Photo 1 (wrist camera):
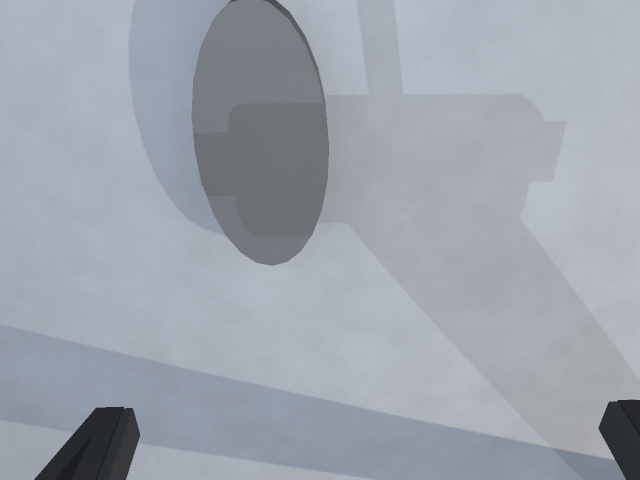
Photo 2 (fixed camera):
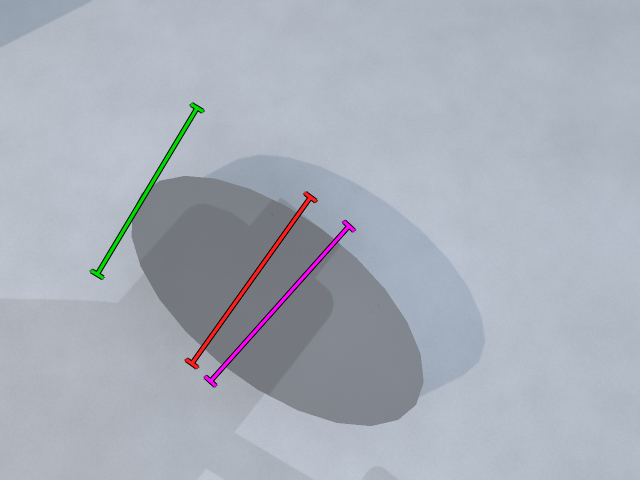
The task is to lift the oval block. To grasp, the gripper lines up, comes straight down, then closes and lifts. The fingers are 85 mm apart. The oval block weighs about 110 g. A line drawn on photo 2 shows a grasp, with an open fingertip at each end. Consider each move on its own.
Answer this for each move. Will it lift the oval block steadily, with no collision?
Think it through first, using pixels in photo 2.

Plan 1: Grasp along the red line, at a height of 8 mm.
Open fingertips: (191, 363) and (310, 197)
Way in: clear.
The fingers overlap it by 9 mm from their tips.
Width at the pads: 64 mm
Once gripped, the pads press on it head-on.
Weight: about 110 g
Center of mass: (274, 295), 12 mm horizontally from the middle of where it's gripped
The pads can hold that.
Answer: Yes

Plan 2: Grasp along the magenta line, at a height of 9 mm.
Open fingertips: (210, 381) and (348, 226)
Way in: clear.
The fingers overlap it by 8 mm from their tips.
Width at the pads: 65 mm
Once gripped, the pads press on it head-on.
Weight: about 110 g
Center of mass: (274, 295), 4 mm horizontally from the middle of where it's gripped
The pads can hold that.
Answer: Yes
